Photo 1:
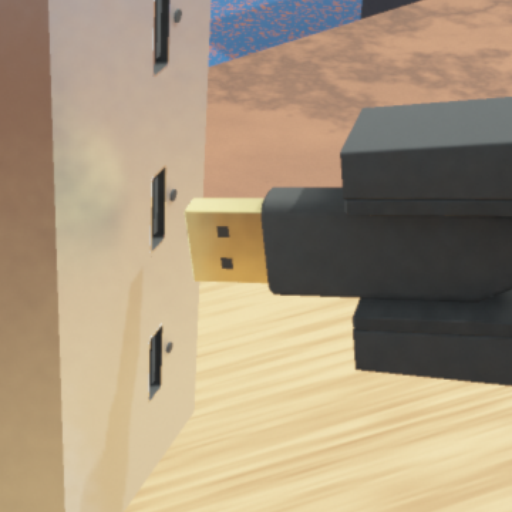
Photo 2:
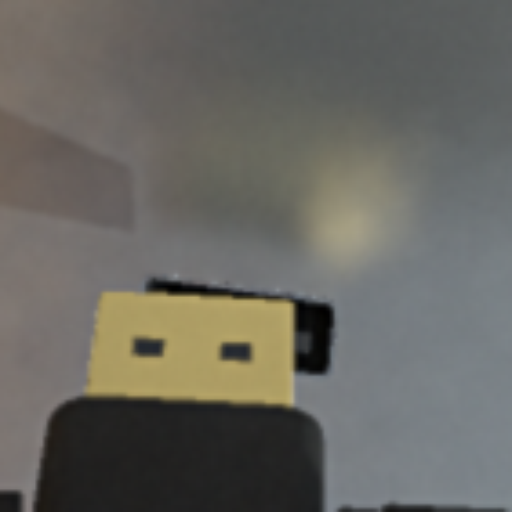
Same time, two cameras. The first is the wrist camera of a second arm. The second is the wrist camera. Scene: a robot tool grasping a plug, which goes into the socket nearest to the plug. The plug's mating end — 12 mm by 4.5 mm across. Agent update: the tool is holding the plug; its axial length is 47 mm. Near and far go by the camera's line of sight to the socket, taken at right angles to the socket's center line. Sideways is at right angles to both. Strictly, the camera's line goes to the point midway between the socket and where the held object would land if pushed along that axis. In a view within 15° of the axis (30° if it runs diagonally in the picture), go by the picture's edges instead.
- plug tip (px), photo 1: (192, 240)
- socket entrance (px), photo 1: (158, 209)
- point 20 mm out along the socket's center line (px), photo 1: (281, 236)
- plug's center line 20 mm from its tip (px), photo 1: (324, 242)
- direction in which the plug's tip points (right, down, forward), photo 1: [-0.91, -0.05, 0.40]
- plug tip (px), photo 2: (194, 325)
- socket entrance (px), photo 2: (237, 326)
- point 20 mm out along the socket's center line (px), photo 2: (173, 499)
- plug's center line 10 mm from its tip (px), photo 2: (186, 427)
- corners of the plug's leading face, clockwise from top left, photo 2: (100, 288), (292, 299), (286, 361), (96, 350)
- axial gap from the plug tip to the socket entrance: 7.4 mm
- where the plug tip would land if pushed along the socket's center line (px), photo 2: (216, 269)
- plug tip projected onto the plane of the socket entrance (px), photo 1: (147, 230)
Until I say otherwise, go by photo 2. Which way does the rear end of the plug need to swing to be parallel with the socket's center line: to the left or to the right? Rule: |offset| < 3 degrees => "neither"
left
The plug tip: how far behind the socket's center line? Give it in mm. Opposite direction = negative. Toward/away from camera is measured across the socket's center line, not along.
-3.3
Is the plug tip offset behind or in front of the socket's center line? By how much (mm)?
3.3 mm in front
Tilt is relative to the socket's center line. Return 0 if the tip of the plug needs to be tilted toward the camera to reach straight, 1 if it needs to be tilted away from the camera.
1
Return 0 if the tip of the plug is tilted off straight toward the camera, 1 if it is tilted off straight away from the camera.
0
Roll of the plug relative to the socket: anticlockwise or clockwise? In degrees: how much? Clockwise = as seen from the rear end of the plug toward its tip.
0.0 degrees
